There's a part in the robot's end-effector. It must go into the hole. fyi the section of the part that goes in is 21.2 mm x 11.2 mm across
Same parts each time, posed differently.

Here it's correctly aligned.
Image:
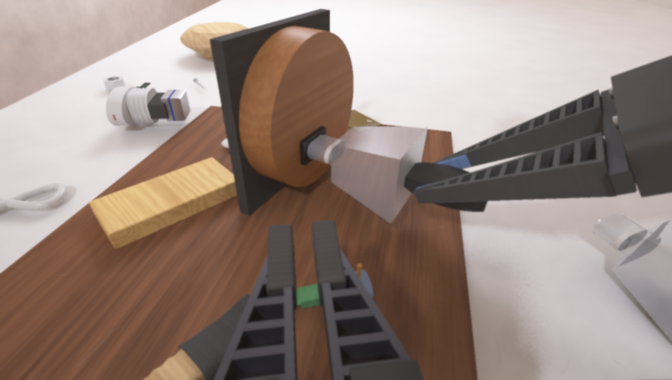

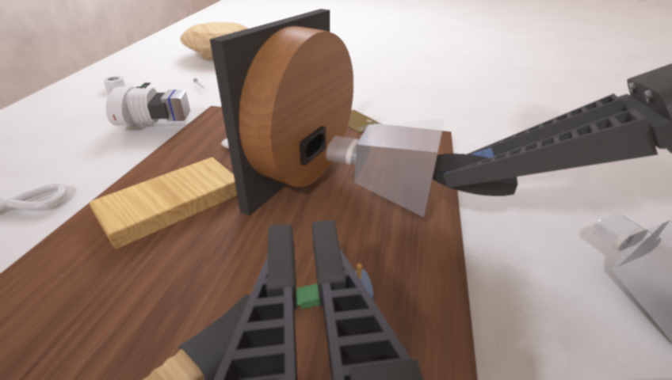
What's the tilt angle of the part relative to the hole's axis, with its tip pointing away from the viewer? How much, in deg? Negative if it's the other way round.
-9
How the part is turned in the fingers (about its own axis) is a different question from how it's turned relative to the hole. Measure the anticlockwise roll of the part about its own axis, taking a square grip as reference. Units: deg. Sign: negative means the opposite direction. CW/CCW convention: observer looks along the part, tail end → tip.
11
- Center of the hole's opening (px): [315, 146]
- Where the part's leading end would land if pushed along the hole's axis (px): [315, 143]

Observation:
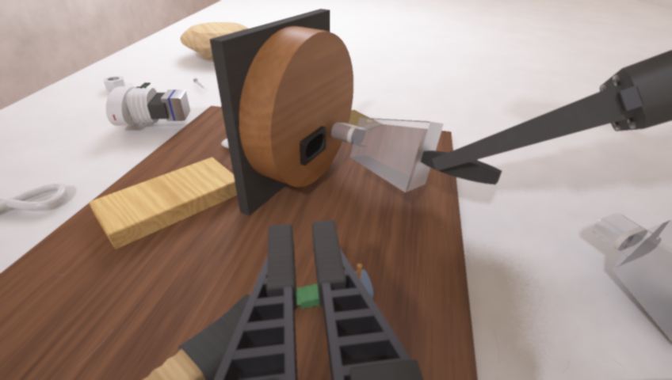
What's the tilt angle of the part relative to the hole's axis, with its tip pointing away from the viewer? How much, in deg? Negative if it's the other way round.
2
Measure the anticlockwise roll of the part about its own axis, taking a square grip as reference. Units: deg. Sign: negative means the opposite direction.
0
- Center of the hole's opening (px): [315, 146]
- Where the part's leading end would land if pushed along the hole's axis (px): [336, 129]

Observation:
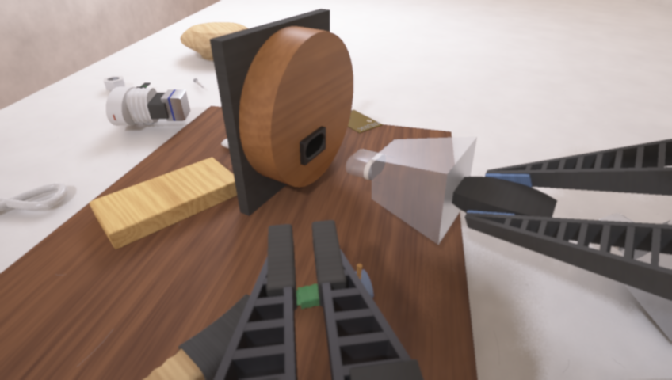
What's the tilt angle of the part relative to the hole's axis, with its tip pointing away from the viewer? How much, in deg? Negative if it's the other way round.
7
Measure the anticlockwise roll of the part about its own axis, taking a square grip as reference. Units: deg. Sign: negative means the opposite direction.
-12
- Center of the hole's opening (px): [315, 146]
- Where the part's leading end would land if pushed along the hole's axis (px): [314, 148]

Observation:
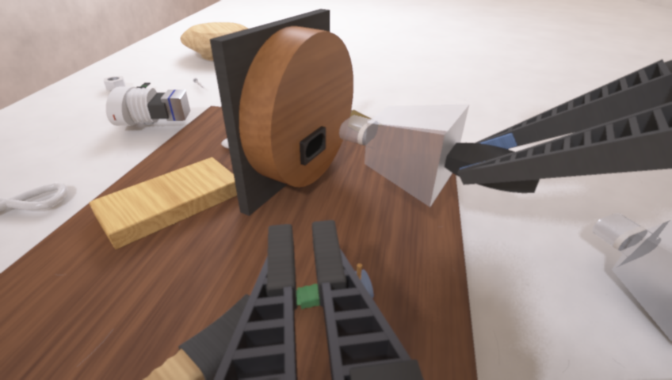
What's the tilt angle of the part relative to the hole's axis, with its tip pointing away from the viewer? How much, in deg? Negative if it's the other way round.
2
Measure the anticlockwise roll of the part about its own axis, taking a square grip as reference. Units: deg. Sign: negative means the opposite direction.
0
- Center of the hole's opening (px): [315, 146]
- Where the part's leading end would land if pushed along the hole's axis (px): [321, 119]

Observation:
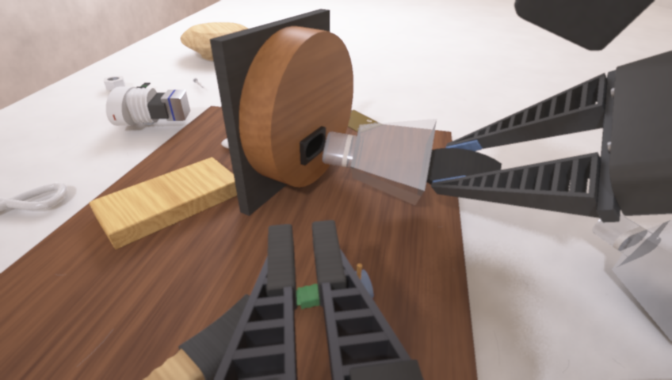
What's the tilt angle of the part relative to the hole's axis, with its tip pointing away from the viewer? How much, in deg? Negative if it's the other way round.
-16
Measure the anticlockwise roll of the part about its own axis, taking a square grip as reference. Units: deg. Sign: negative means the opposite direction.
19
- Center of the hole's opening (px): [315, 146]
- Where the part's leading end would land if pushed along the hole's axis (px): [318, 144]

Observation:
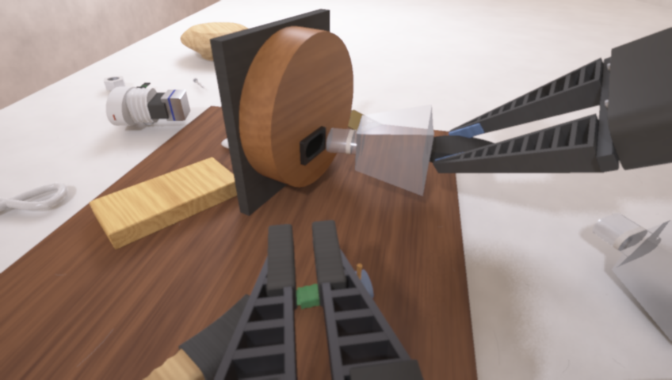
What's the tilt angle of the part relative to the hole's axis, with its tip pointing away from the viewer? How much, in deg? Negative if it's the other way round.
-16
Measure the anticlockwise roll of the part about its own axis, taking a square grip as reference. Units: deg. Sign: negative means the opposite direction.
-12
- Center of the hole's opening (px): [315, 146]
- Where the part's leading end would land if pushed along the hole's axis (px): [325, 138]

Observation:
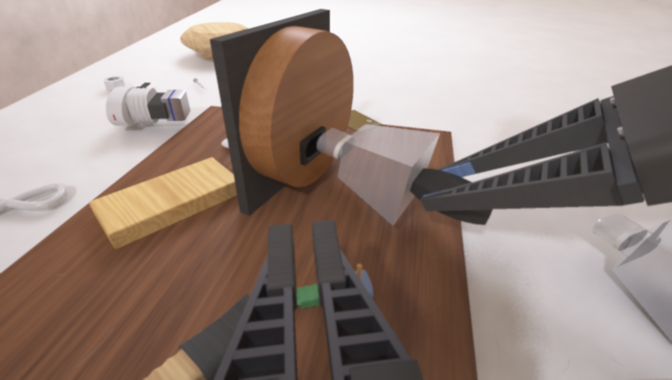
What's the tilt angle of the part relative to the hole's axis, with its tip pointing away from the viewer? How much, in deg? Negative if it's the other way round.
-2
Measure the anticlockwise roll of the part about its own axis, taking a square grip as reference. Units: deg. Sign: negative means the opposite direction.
0
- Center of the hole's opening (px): [315, 146]
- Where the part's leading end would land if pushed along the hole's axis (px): [319, 137]
